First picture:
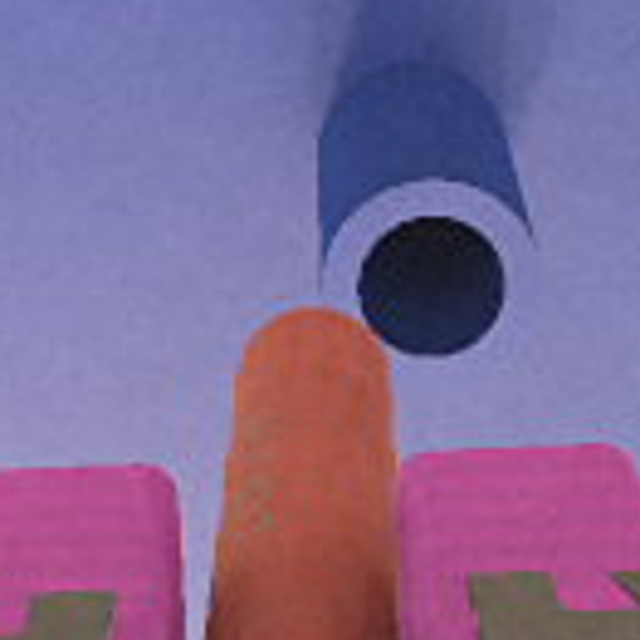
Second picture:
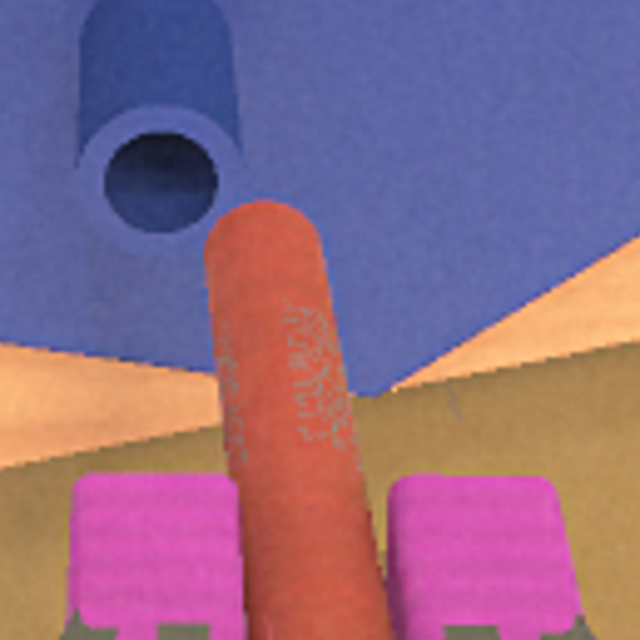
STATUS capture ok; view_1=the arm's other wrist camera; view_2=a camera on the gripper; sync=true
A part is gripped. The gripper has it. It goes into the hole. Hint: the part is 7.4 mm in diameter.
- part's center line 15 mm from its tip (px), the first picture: (309, 493)
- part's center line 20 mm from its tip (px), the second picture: (287, 423)
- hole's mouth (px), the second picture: (160, 182)
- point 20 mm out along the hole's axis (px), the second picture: (166, 322)
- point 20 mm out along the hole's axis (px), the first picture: (453, 432)
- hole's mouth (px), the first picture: (431, 287)
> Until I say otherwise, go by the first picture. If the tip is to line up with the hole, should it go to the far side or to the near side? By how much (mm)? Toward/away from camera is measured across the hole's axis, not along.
0.2 mm to the near side
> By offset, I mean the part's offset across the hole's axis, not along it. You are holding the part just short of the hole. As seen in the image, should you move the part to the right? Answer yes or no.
Yes
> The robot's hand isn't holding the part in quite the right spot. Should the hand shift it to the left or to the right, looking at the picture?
It should shift it to the right.
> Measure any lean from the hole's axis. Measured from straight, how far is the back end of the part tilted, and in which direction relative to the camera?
2°, toward the camera
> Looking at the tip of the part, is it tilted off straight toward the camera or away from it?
Away
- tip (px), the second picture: (262, 253)
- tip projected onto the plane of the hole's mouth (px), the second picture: (253, 175)
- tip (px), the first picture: (313, 382)
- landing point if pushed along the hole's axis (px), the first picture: (311, 301)
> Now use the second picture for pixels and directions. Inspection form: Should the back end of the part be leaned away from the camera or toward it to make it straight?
The back end should be leaned 2° toward the camera.
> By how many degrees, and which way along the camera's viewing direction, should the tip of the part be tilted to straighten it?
2° away from the camera
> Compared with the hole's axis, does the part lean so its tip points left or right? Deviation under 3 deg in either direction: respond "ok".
ok
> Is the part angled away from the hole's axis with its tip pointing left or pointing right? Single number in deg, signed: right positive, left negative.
-1
